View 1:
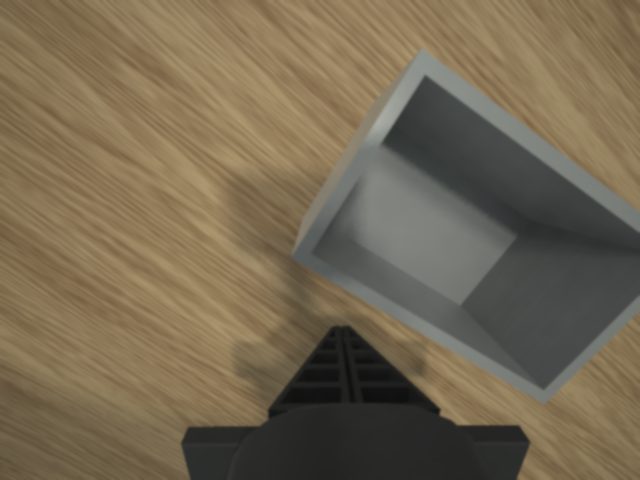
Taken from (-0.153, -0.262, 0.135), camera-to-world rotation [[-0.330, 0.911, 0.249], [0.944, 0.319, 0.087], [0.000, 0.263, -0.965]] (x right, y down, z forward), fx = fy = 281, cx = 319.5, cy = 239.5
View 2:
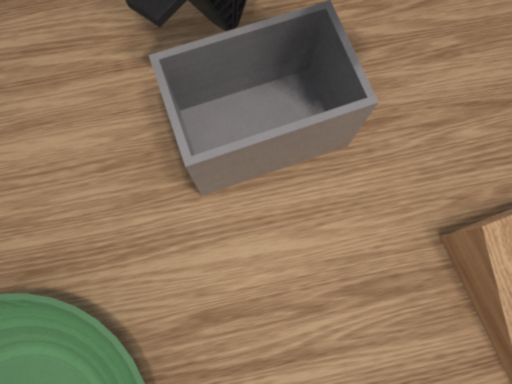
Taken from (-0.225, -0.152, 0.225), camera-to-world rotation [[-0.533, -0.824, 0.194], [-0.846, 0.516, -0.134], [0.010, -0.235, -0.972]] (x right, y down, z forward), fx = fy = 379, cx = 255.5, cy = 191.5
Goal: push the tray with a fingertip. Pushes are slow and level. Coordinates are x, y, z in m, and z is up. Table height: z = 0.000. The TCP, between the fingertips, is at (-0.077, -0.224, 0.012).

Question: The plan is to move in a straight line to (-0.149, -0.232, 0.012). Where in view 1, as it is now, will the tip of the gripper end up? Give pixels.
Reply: (380, 196)

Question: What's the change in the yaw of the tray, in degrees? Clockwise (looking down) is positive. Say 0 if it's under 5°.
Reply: 20

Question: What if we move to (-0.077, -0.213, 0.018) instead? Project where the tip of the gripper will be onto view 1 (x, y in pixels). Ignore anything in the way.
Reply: (363, 351)

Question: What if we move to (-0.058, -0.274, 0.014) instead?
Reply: (232, 343)
